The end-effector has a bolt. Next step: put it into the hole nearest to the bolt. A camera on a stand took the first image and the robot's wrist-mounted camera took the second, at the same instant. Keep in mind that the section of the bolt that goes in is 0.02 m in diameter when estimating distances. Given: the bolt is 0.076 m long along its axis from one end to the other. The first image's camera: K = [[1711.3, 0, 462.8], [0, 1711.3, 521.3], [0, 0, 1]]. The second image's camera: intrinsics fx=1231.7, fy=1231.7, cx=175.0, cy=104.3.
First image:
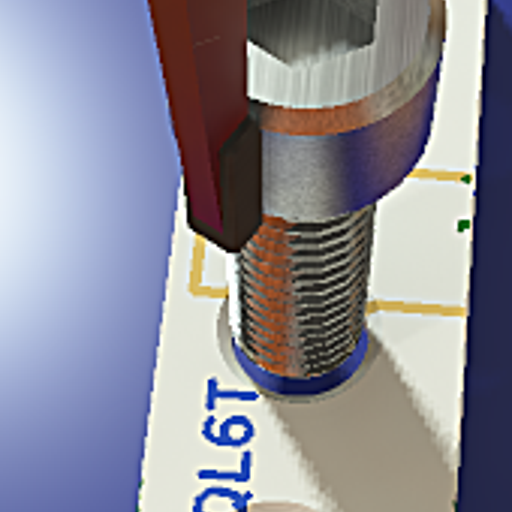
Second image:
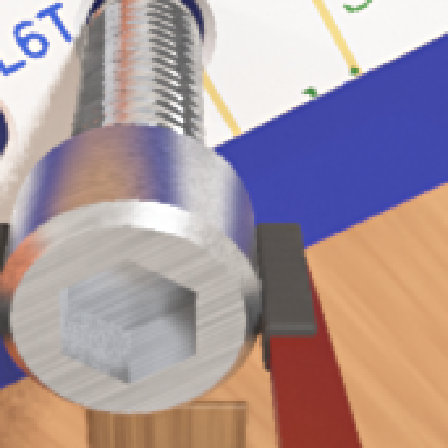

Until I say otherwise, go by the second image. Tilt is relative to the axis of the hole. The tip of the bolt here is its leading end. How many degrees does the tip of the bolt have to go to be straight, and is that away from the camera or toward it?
2°, away from the camera

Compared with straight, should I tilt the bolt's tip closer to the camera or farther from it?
Farther from the camera.
